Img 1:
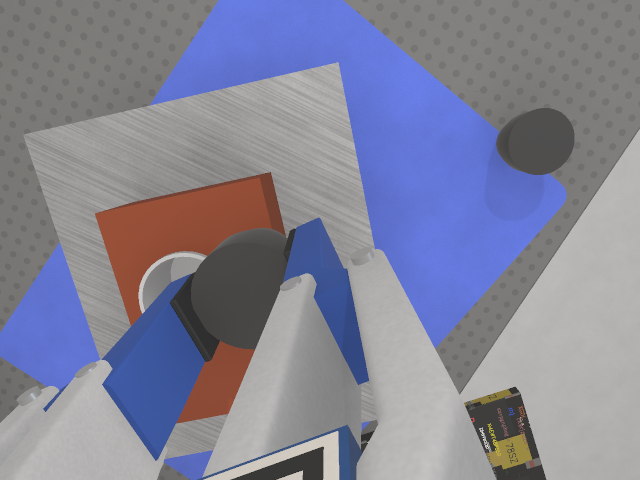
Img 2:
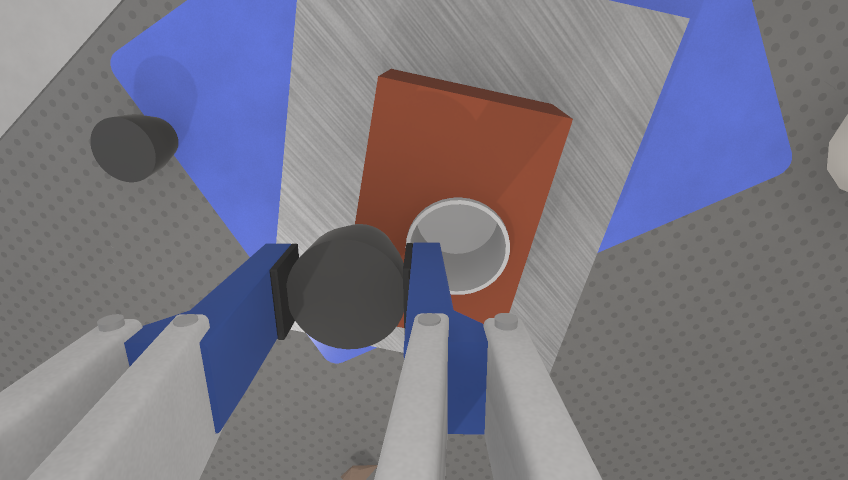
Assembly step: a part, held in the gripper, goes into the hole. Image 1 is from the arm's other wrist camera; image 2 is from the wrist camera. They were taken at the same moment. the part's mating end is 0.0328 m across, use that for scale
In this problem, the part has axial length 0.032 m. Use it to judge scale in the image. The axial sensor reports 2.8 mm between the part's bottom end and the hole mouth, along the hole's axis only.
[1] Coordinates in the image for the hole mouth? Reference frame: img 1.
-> [186, 300]
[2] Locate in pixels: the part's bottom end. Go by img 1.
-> [263, 260]
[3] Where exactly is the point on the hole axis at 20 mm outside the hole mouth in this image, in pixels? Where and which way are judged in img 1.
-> [169, 319]
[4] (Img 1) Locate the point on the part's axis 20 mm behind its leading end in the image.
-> [255, 281]
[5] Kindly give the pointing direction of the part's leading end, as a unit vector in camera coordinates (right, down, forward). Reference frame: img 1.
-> [0.02, -0.31, 0.95]
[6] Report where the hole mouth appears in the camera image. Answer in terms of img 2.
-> [457, 249]
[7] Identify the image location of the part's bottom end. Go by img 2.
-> [361, 257]
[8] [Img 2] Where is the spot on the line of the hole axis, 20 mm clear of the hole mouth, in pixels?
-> [458, 276]
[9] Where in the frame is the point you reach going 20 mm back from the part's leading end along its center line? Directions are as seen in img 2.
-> [352, 279]
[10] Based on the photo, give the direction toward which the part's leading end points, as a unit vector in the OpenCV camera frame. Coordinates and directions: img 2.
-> [0.02, -0.31, 0.95]
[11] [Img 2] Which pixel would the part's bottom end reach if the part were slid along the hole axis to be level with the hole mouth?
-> [362, 254]
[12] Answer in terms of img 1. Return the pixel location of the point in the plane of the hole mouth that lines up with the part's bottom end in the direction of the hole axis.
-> [264, 258]
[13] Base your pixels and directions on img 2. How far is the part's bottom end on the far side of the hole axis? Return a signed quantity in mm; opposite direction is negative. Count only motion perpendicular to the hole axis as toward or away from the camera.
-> 9.0
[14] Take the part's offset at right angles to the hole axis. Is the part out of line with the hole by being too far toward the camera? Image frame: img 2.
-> No
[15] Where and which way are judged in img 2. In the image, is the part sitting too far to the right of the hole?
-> No
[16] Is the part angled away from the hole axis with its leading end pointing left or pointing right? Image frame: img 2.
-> Left
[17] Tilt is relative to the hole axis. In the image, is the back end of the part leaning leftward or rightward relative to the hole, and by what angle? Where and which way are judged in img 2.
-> Rightward, 2°
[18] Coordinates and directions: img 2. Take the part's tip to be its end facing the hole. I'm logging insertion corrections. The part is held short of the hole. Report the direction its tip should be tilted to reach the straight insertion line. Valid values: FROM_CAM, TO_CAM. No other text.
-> TO_CAM
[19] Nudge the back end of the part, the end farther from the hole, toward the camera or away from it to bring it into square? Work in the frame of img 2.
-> Away from it
